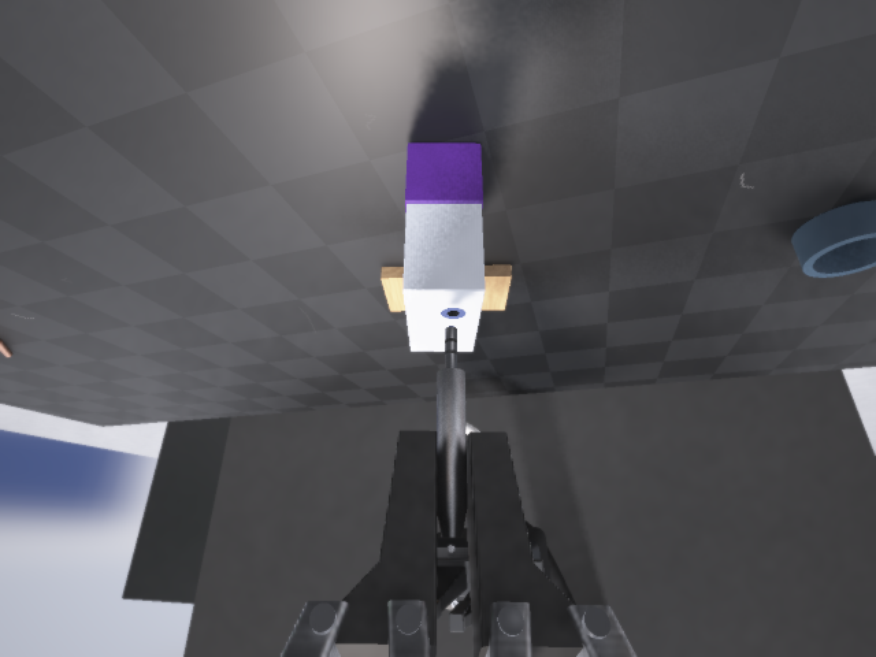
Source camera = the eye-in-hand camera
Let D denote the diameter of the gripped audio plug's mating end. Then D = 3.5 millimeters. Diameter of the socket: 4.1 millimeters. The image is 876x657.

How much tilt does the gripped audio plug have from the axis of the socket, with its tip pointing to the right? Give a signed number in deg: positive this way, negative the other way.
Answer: 0

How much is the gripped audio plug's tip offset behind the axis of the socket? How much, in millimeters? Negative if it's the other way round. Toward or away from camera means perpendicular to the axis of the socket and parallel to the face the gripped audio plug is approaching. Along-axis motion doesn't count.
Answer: -3

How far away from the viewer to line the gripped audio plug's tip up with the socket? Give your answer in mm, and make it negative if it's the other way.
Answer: +3

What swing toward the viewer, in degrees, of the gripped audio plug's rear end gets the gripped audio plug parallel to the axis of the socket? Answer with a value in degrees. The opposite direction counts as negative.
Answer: 0

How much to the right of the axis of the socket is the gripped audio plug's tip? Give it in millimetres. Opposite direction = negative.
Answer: -1

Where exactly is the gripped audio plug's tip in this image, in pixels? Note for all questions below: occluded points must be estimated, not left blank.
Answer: [451, 327]

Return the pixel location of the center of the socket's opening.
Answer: [453, 313]

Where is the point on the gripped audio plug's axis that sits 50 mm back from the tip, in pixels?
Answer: [451, 510]

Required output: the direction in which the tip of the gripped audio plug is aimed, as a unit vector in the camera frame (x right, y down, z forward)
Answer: [0.01, -0.91, 0.42]

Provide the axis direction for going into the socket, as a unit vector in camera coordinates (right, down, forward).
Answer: [0.01, -0.91, 0.42]

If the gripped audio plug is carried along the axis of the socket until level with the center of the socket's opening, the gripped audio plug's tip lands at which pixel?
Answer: [450, 308]
